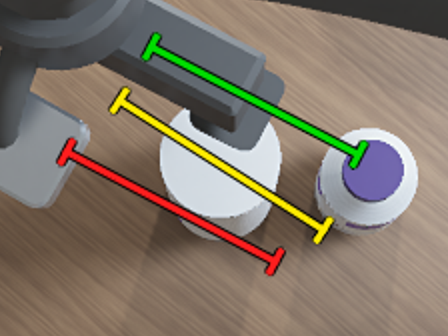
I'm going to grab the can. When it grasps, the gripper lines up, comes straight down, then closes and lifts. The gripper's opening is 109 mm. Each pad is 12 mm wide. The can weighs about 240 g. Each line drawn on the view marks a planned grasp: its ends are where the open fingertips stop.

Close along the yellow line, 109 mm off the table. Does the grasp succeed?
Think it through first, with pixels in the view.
Open fingertips: (119, 100) and (323, 229)
Way in: clear.
The fingers overlap it by 25 mm from their tips.
Width at the pads: 52 mm
Once gripped, the pads press on it head-on.
Weight: about 240 g
Center of mass: (220, 174), 0 mm horizontally from the middle of where it's gripped
The pads can hold that.
Answer: Yes
